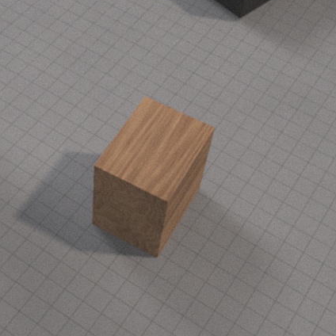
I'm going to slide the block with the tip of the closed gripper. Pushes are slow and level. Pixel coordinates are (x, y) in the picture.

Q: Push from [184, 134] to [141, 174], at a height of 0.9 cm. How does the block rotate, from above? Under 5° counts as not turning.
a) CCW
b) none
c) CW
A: a
